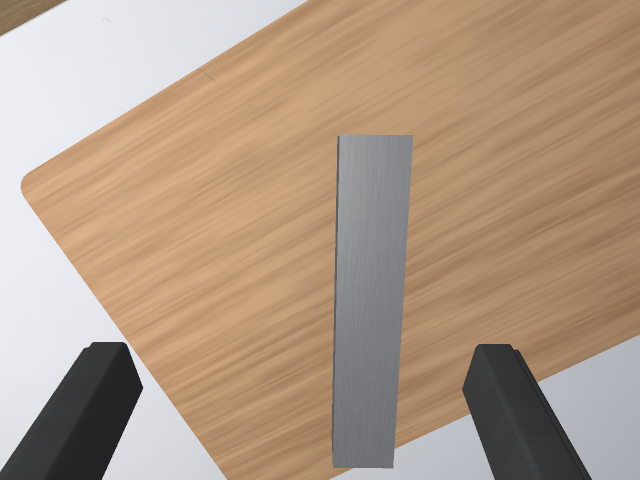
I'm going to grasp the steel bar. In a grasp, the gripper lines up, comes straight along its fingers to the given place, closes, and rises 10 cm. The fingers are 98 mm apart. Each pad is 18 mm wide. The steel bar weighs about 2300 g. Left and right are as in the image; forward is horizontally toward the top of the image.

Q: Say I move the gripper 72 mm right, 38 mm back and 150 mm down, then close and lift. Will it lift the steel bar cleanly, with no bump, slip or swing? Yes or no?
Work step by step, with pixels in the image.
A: Open fingertips: [345, 300] and [484, 301]
Their height above the table: 11 mm
Way in: a finger hits the steel bar at [335, 336].
Answer: No

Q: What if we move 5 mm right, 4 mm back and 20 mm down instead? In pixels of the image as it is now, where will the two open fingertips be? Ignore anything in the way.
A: [179, 345] and [459, 346]

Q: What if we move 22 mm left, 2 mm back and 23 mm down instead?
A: [105, 336] and [380, 337]

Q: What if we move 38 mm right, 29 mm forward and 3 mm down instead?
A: [263, 270] and [604, 272]
